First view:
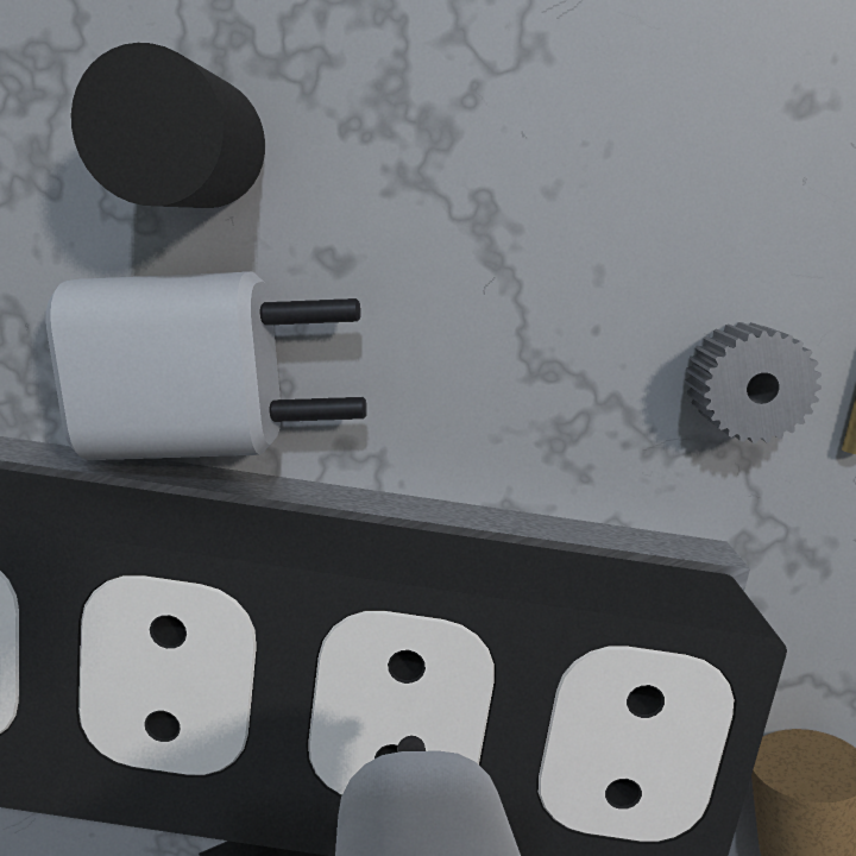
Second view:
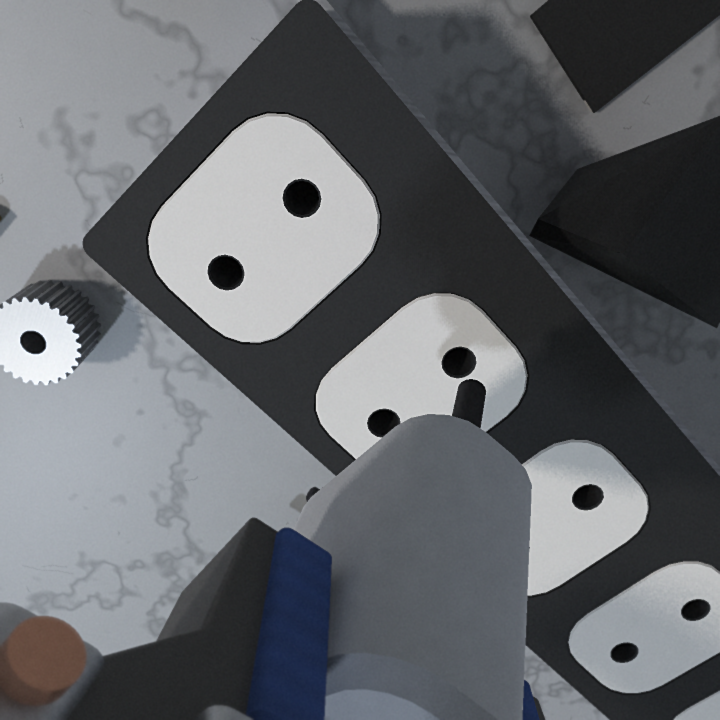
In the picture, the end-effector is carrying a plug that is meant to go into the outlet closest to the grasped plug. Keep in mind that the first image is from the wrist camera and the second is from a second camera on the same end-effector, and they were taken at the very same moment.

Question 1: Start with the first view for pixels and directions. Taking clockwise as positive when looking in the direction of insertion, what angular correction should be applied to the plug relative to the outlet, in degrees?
7.3°
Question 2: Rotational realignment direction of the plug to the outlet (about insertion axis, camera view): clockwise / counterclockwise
clockwise
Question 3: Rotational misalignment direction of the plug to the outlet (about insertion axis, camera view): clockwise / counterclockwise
counterclockwise
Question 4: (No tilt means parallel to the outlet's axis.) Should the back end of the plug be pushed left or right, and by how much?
Left, 5.0°
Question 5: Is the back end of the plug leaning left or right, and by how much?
Right, 5.0°
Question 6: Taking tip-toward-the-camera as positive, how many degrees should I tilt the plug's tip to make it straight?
15.3 degrees
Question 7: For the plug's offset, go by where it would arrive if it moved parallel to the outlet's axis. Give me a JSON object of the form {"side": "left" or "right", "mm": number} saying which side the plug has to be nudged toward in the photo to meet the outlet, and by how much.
{"side": "left", "mm": 3.3}
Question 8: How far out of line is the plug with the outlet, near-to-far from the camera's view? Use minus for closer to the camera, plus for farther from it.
+3.1 mm
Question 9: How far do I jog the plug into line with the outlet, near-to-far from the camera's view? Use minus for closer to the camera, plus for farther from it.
-3.1 mm
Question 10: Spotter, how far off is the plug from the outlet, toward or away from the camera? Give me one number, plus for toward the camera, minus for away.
-3.1 mm
